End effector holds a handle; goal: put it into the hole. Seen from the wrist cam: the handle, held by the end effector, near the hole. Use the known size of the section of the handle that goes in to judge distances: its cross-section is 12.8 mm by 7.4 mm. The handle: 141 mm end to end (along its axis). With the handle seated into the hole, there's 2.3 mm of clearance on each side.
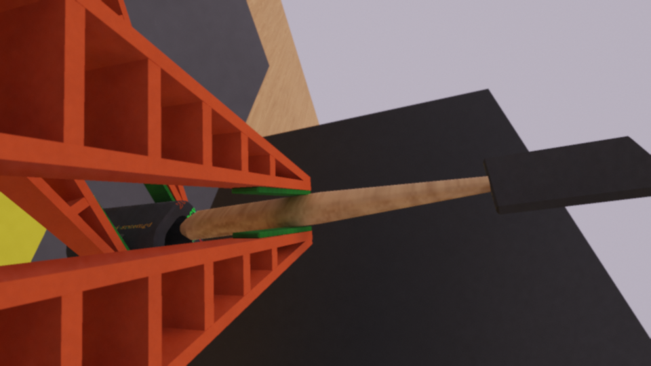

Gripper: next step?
Tilt the handle's back end 3 degrees toward the bottom of the picture, pivoting on its leading end. Roll it 8 degrees anticlockwise, as seen from its back end. Shift the handle 3.7 mm toward the bottom of the picture and 2.2 mm toward the viewer. Then slide it straight in.
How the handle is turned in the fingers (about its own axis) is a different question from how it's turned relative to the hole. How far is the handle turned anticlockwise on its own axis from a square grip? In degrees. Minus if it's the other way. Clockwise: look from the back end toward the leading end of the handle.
30
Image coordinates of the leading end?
(186, 226)
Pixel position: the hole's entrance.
(179, 237)
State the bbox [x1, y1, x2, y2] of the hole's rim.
[164, 215, 193, 260]
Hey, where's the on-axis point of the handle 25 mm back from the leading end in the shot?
(249, 217)
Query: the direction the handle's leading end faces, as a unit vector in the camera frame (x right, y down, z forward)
[-0.94, 0.15, 0.30]
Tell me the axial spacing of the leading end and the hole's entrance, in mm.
1.3
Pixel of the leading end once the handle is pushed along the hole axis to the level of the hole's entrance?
(183, 226)
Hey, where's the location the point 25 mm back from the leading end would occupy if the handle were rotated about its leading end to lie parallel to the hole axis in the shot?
(250, 221)
